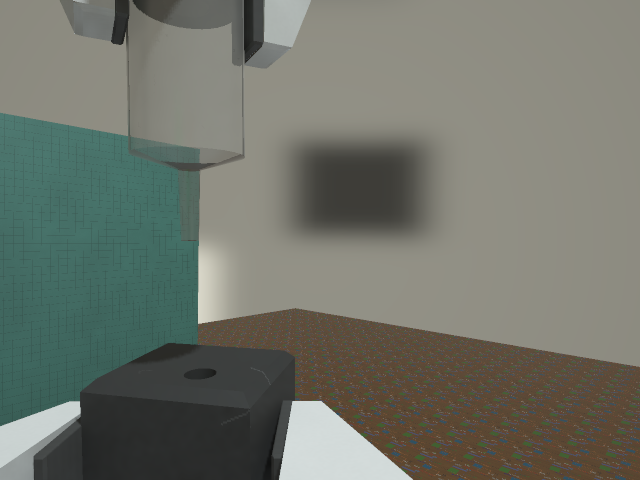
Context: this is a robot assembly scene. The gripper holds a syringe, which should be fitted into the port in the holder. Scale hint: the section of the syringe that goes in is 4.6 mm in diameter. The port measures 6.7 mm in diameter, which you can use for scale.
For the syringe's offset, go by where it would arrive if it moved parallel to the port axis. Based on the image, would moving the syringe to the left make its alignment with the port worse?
Yes
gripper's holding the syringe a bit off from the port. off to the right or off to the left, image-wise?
to the left
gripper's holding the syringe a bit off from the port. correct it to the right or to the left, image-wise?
to the right
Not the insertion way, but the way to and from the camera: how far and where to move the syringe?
3 mm closer to the camera
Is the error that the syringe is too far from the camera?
Yes
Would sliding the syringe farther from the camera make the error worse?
Yes
